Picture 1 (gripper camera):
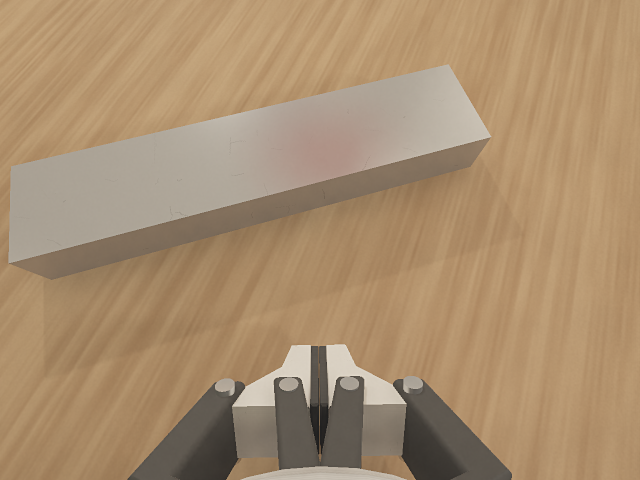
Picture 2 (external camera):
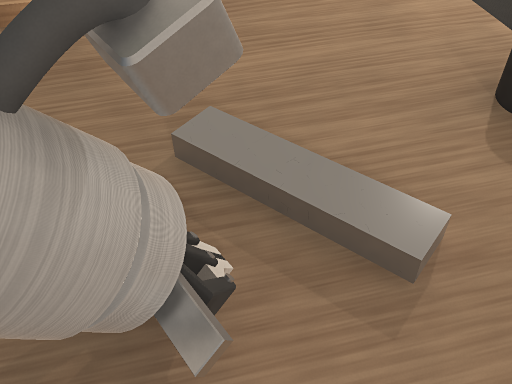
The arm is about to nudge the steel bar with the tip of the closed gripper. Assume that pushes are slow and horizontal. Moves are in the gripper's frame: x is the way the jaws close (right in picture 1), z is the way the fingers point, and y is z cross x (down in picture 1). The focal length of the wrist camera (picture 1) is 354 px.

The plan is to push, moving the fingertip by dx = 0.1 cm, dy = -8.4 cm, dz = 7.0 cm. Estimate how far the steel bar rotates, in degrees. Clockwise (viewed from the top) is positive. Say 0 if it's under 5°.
-34

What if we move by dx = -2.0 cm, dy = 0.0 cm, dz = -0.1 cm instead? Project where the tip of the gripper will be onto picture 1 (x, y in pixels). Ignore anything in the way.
(251, 369)

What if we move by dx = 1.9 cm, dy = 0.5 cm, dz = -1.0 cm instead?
(386, 404)

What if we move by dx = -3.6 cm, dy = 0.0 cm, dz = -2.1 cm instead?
(170, 424)

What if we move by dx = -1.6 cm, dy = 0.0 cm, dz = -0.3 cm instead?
(265, 374)

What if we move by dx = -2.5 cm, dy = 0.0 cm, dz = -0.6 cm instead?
(231, 382)
